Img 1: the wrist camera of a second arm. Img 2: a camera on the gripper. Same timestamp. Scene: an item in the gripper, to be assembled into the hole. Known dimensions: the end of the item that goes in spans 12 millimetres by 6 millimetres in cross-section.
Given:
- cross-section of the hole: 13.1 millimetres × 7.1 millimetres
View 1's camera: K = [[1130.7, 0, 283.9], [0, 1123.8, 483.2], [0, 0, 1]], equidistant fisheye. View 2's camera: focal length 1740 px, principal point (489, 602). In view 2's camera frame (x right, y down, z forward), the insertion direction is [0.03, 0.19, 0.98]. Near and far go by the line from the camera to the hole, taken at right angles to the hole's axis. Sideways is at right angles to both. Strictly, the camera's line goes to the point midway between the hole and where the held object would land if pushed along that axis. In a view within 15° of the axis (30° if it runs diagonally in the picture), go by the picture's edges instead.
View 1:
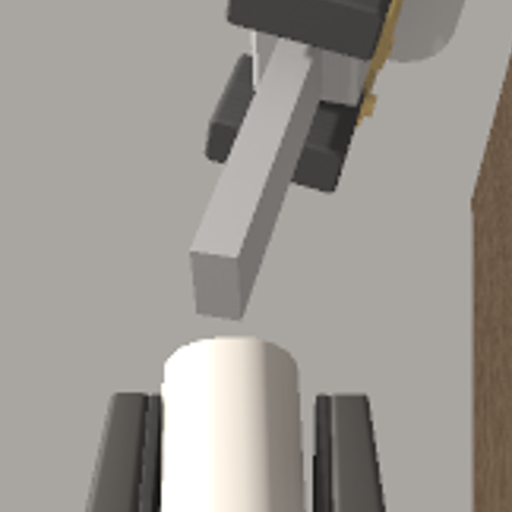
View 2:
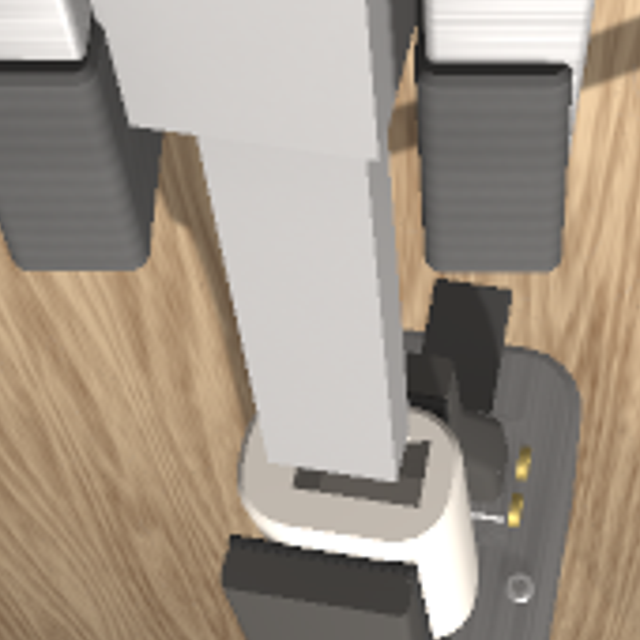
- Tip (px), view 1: (216, 286)
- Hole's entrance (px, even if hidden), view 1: (237, 386)
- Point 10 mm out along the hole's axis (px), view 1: (236, 321)
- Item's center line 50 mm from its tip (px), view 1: (304, 57)
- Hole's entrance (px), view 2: (361, 464)
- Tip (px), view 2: (339, 444)
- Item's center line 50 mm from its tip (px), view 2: (281, 48)
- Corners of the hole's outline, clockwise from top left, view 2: (304, 421), (431, 441), (418, 508), (291, 487)
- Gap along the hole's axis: 15.8 mm
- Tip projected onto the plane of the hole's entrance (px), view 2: (356, 487)
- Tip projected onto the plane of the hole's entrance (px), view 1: (216, 387)
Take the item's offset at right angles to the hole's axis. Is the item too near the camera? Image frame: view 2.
Yes
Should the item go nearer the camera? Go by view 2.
No
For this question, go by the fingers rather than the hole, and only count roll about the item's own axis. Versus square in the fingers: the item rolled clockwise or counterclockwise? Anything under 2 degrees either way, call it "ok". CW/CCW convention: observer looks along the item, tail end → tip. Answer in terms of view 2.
Clockwise
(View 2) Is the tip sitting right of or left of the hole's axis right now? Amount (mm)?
Left, 1.3 mm
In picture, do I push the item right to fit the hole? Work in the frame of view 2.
Yes
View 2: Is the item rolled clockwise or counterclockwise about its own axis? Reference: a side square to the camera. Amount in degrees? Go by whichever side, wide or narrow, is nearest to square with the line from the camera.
Clockwise, 19.5 degrees
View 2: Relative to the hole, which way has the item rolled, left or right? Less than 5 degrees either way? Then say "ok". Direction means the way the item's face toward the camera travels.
ok
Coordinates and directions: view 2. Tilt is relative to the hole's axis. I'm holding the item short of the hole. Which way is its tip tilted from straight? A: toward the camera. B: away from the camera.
A
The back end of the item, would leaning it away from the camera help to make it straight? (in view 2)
No
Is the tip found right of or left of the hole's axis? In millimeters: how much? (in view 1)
Left, 2.5 mm
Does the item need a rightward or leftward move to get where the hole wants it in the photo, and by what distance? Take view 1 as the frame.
Rightward, 2.5 mm
